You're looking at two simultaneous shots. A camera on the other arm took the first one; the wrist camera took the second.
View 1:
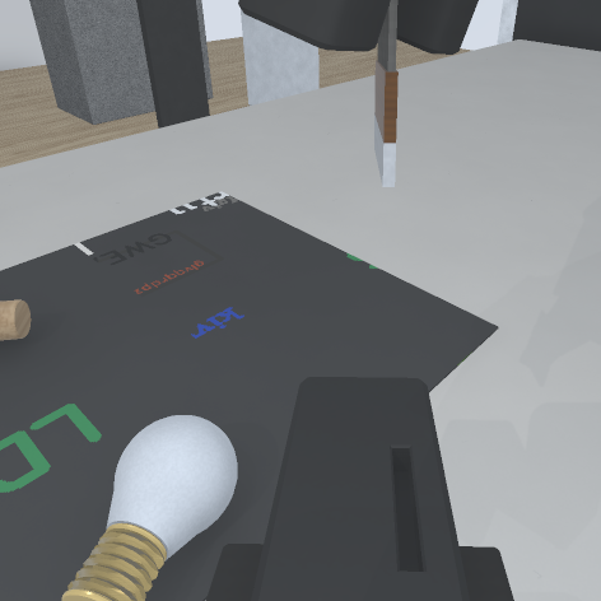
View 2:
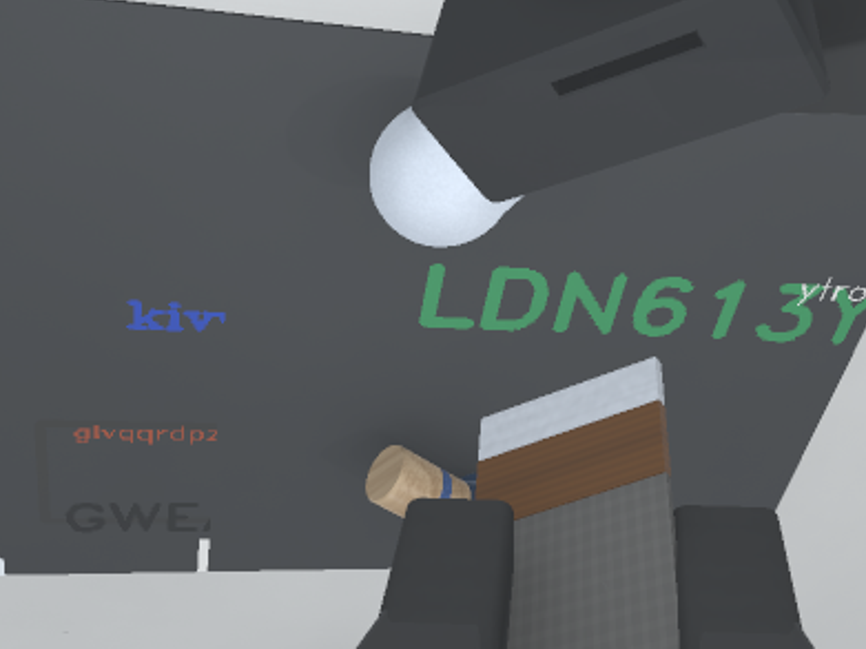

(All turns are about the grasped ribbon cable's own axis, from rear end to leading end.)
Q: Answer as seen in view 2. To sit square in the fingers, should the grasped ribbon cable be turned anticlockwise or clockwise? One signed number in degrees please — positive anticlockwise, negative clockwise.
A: -30
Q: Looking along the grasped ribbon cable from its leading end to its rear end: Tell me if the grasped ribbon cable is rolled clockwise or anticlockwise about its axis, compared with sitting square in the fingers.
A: clockwise
